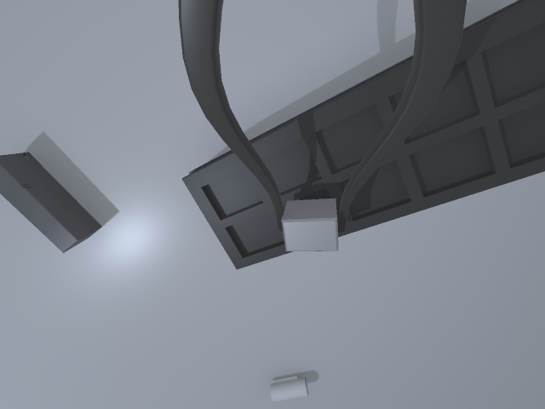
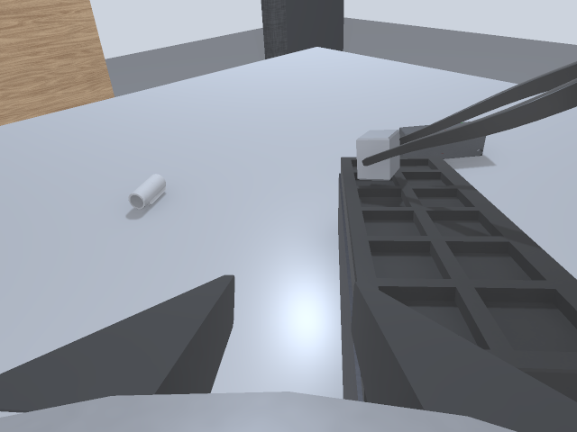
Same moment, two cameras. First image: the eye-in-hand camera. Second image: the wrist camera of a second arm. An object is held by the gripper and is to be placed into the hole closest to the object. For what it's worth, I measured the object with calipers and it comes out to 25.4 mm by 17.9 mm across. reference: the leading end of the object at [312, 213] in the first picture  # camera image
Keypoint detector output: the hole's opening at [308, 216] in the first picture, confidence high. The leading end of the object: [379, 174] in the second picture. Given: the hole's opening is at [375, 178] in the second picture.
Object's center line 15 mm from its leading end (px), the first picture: [311, 227]
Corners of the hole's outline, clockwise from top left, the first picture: [275, 207], [326, 187], [343, 224], [293, 241]
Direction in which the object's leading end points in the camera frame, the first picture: [0.18, -0.43, 0.89]
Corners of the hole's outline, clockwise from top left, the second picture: [353, 172], [392, 172], [400, 185], [356, 186]
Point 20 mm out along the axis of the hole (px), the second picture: [376, 144]
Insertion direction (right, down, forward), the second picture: [0.03, 0.94, 0.33]
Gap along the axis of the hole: 3.3 mm
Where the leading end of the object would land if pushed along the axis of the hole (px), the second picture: [379, 180]
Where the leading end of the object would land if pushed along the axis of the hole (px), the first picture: [312, 211]

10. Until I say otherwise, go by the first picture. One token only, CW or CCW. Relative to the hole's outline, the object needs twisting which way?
CCW

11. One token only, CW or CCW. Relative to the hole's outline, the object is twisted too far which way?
CW

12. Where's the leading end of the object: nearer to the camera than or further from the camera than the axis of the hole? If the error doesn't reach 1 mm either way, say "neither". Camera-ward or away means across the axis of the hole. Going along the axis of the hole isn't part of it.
Nearer

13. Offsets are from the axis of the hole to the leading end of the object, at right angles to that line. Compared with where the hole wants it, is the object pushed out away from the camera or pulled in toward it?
Pulled in

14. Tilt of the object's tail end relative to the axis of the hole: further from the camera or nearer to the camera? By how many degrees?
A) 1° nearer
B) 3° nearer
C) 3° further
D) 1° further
C

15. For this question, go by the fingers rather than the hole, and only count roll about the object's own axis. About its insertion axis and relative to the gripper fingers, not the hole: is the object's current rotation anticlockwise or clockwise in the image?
anticlockwise

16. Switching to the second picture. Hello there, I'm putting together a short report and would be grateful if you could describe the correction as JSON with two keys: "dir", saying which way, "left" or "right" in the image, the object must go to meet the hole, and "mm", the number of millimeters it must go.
{"dir": "left", "mm": 2.1}

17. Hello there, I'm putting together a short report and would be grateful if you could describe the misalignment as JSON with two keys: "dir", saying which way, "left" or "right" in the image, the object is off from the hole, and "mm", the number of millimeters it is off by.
{"dir": "right", "mm": 2.1}
